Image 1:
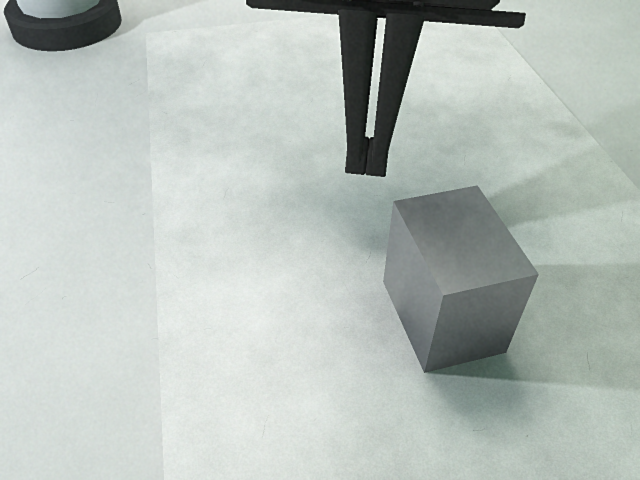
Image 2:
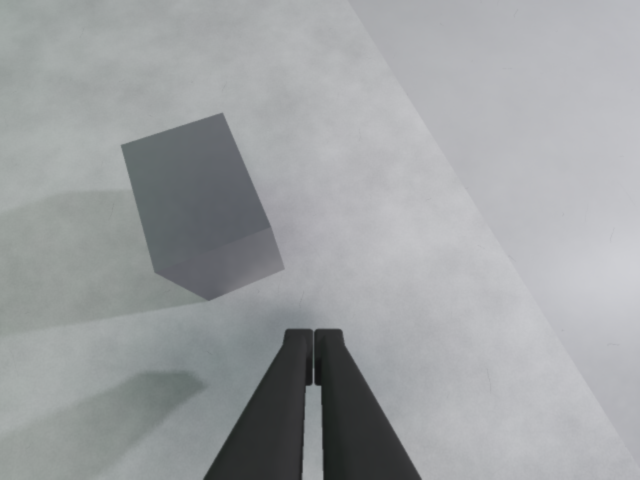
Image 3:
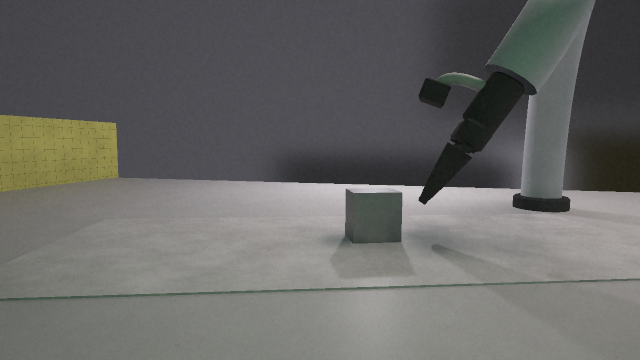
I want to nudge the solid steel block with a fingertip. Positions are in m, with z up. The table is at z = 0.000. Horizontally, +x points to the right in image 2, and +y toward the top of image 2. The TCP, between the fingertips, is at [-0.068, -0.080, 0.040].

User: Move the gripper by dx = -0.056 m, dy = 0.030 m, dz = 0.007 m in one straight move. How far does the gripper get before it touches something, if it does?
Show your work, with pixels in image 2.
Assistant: Path of the gripper's tip: [313, 340] to [168, 255]
Height above the table: 0.040 m to 0.047 m
After 0.043 m, a finger hits the solid steel block at [186, 271].
Answer: About 0.043 m

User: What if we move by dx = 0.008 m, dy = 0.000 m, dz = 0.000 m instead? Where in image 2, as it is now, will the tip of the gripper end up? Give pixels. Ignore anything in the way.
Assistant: [334, 340]

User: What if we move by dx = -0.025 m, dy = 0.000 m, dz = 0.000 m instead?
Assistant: [245, 340]

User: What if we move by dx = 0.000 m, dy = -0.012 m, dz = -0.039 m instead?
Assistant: [313, 370]

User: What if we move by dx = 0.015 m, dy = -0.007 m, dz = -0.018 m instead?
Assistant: [349, 361]
